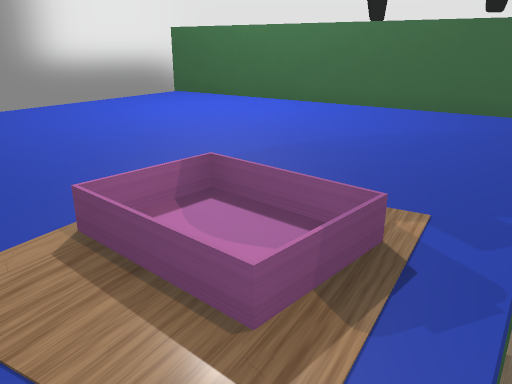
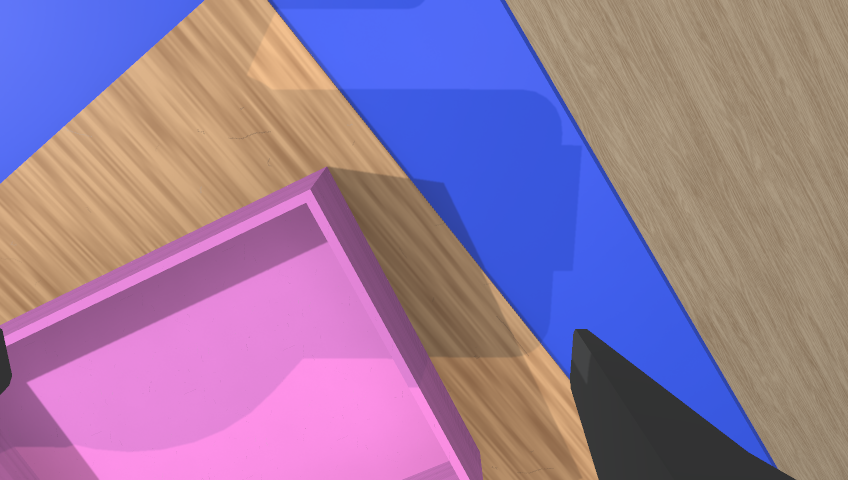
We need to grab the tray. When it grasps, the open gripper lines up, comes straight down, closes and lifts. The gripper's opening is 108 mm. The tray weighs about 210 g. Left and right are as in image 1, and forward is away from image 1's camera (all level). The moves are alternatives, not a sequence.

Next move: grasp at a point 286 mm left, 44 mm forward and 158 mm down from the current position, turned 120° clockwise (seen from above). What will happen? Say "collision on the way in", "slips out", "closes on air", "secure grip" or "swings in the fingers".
secure grip

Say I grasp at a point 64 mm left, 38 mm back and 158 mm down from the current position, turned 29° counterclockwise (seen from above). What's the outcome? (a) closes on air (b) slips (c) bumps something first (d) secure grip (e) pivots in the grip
d

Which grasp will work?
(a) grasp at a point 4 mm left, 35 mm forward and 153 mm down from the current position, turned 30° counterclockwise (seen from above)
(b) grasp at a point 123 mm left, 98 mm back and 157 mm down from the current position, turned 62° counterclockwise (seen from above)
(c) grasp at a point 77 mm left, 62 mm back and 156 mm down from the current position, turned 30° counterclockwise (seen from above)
(c)
